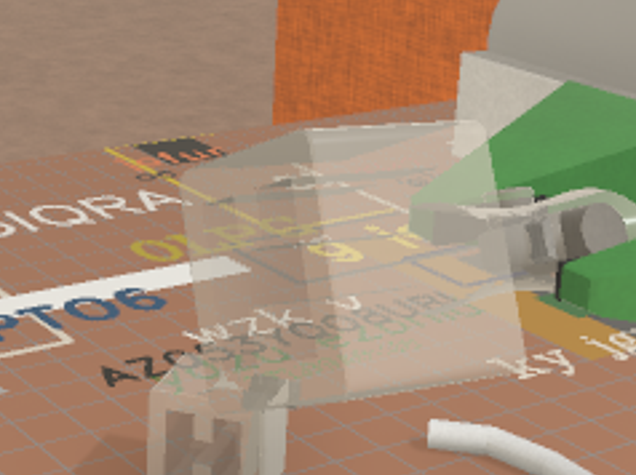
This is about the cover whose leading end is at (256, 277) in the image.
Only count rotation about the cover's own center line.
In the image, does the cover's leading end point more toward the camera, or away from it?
Toward
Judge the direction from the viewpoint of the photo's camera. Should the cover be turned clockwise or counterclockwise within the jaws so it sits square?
Clockwise
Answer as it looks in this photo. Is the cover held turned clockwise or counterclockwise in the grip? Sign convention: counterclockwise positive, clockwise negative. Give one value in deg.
25
